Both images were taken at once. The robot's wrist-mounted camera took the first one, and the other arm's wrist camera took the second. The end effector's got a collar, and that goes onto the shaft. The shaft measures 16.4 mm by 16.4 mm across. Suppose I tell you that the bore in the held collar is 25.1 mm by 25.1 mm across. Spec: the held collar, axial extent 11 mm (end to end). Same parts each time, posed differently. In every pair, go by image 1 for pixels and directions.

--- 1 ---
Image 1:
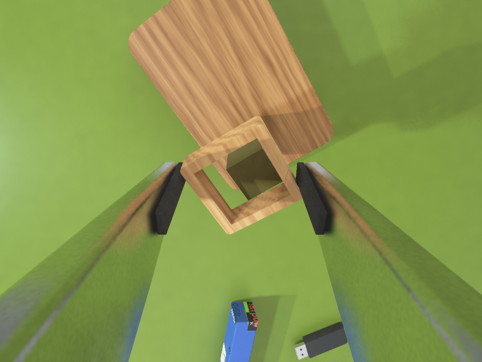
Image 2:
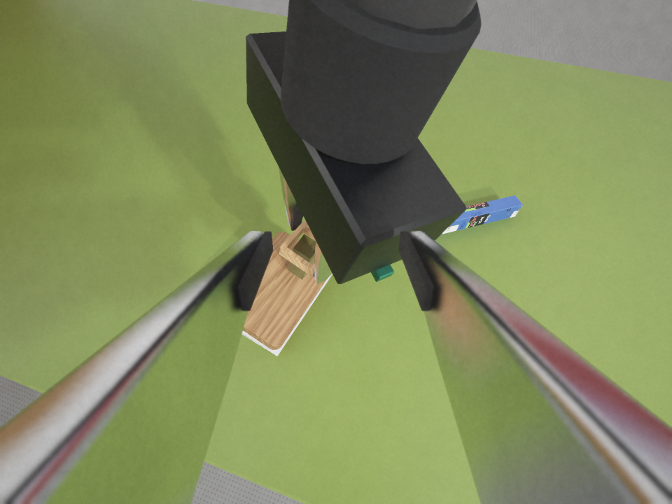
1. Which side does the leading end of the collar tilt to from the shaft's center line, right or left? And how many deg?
Left, 1°

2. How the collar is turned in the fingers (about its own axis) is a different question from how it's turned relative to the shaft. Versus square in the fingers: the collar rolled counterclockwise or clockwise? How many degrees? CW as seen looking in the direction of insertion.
Counterclockwise, 31°

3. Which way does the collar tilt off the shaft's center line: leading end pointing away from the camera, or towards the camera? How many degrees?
Towards, 1°
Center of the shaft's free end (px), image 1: (254, 175)
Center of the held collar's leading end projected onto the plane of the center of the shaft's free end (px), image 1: (242, 169)

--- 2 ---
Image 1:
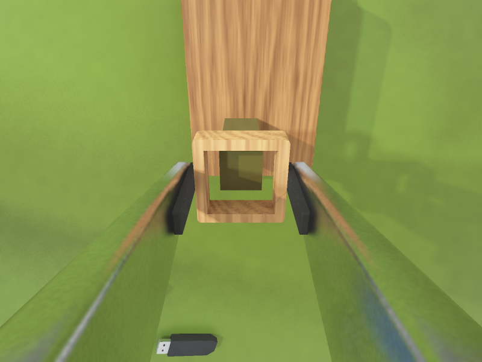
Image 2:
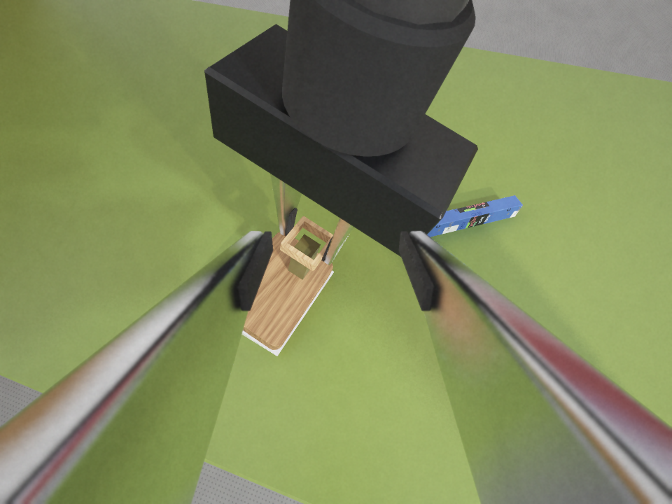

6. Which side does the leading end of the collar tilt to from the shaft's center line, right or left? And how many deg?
0°

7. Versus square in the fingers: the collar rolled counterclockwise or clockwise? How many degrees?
0°

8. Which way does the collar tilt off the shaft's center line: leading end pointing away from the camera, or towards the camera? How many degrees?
0°
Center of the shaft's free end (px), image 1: (240, 171)
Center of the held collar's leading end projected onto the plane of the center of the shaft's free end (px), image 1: (240, 171)

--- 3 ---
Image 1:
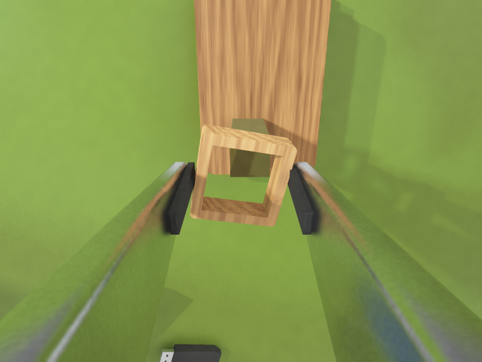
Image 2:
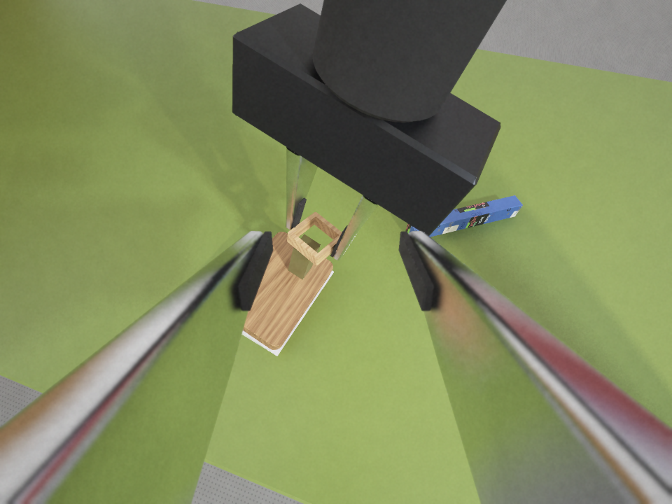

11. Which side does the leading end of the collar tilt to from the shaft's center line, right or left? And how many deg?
Left, 6°

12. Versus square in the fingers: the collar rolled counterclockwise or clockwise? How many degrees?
Clockwise, 12°

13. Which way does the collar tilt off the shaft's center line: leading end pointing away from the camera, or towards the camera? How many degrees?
Towards, 5°
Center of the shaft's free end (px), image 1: (250, 158)
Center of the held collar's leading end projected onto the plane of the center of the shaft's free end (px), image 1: (239, 164)

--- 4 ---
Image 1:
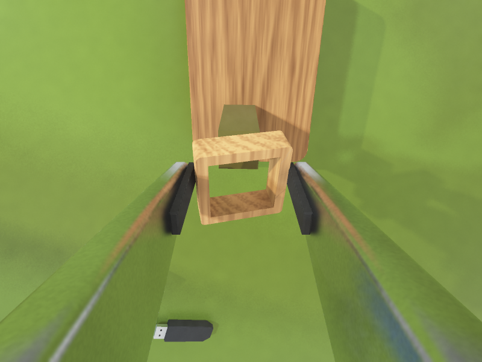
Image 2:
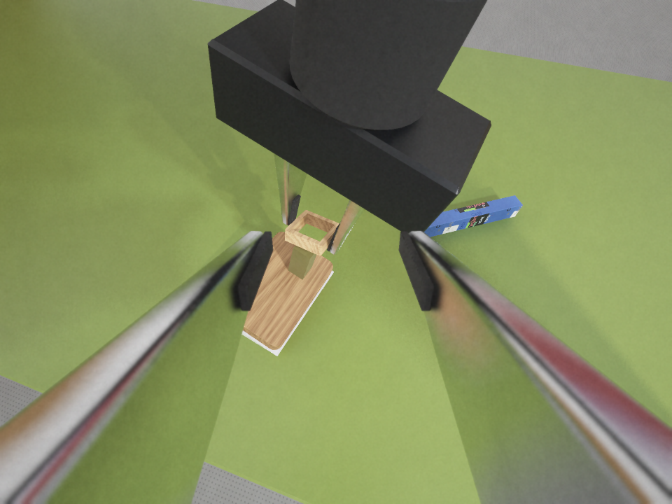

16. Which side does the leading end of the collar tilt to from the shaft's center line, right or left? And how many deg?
Left, 14°

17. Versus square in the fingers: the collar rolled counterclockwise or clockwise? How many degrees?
Clockwise, 2°

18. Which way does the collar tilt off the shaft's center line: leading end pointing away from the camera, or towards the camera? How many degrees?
Towards, 16°
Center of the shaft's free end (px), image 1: (238, 150)
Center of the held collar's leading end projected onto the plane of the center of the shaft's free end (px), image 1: (237, 160)

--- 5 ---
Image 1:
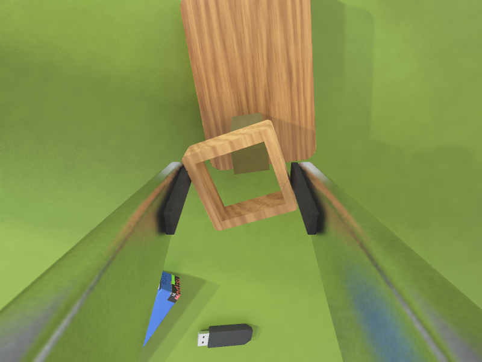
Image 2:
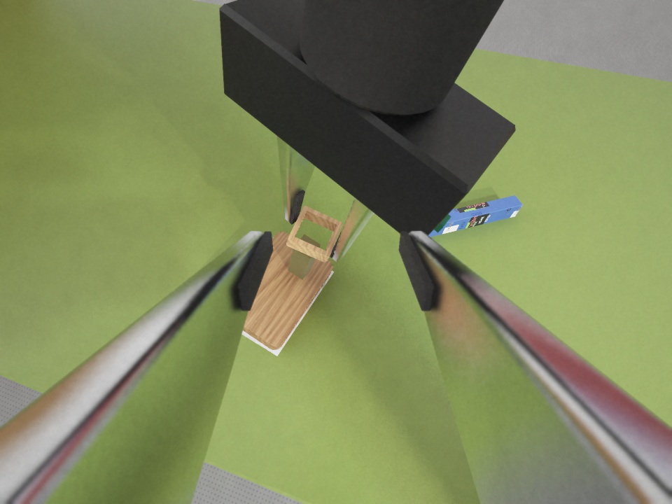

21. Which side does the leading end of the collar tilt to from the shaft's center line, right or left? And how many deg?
Right, 3°

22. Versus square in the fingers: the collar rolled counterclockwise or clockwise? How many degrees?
Counterclockwise, 20°

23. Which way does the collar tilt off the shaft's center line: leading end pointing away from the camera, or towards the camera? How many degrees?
Towards, 2°
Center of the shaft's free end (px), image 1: (249, 155)
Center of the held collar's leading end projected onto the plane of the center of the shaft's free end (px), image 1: (242, 153)
